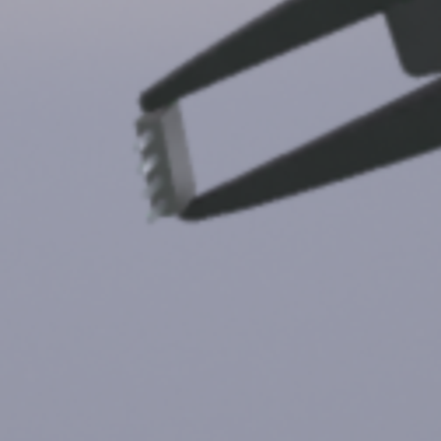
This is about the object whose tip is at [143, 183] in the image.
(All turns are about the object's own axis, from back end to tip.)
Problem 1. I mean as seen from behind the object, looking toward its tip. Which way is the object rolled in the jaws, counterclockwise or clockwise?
counterclockwise
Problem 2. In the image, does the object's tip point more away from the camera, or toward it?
toward
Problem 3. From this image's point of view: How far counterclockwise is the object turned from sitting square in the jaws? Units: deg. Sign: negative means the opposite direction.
-8
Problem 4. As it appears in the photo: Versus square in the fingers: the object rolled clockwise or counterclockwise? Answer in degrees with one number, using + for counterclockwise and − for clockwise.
-8
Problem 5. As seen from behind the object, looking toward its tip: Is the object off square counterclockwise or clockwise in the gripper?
counterclockwise
